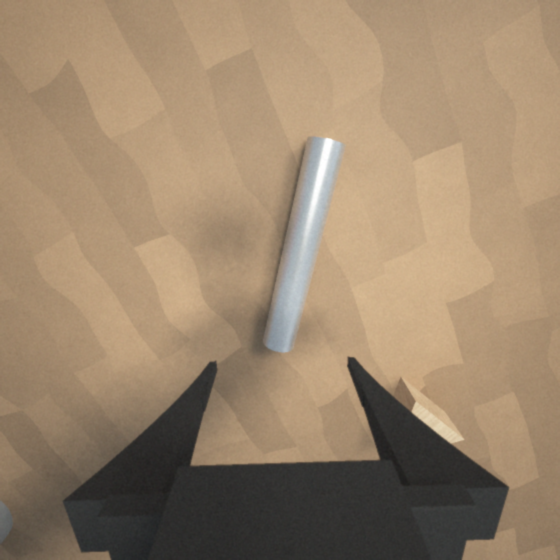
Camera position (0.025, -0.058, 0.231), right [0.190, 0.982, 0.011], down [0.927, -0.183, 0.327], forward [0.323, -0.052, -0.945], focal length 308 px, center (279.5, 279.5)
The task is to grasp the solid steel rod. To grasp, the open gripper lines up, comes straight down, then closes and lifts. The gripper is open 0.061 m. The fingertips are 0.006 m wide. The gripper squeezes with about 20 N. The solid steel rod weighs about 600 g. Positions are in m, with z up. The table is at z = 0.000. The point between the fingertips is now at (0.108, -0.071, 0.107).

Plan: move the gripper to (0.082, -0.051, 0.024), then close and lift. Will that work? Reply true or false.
false

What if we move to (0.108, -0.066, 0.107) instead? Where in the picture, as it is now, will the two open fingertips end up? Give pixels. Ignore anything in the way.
(228, 363) and (358, 359)

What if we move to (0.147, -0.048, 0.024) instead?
(280, 338) and (360, 336)

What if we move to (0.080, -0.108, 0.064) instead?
(156, 291) and (262, 288)

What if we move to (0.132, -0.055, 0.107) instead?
(262, 401) and (386, 397)
